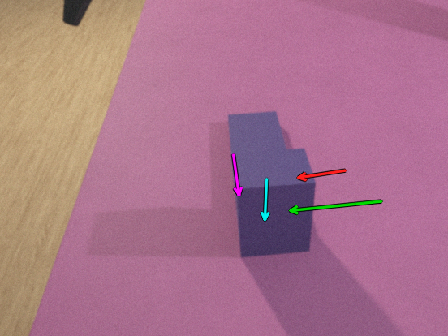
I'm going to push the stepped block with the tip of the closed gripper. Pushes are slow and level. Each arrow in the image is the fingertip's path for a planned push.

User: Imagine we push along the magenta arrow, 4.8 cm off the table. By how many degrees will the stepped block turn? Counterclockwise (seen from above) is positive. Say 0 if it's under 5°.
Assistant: 14
